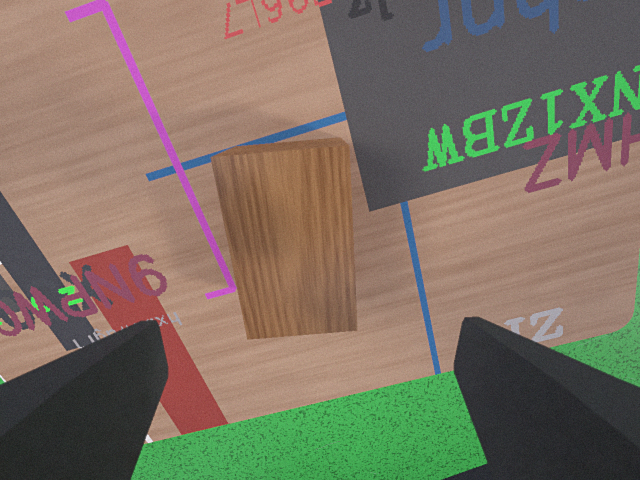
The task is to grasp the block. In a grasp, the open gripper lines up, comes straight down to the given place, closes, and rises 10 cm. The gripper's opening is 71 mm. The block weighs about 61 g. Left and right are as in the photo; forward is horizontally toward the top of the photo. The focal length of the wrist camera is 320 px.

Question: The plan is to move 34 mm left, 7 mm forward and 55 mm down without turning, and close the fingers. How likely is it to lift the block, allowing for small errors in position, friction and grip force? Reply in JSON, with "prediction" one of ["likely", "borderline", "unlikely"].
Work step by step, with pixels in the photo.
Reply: Open fingertips: (134, 236) and (316, 235)
Their height above the table: 18 mm
Way in: a finger hits the block at (317, 235).
Answer: {"prediction": "unlikely"}

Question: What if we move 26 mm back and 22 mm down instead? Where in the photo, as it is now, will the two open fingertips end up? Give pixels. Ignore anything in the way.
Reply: (206, 366) and (418, 363)

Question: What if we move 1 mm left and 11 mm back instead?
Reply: (165, 381) and (445, 377)

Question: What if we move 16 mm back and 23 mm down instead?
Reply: (203, 338) and (420, 336)

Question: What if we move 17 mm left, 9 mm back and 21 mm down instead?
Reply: (142, 325) and (370, 322)

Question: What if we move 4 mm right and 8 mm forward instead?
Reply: (173, 319) and (477, 315)
